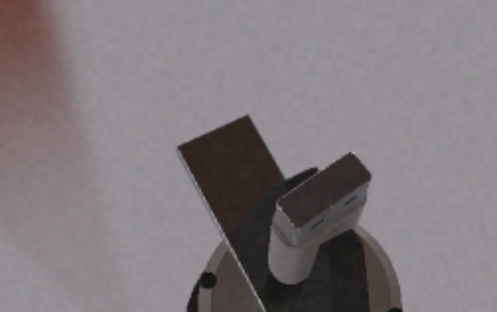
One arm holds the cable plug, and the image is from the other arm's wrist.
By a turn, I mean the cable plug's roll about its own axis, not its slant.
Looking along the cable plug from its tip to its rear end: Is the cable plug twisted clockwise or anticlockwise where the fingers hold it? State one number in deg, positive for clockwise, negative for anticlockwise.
-9
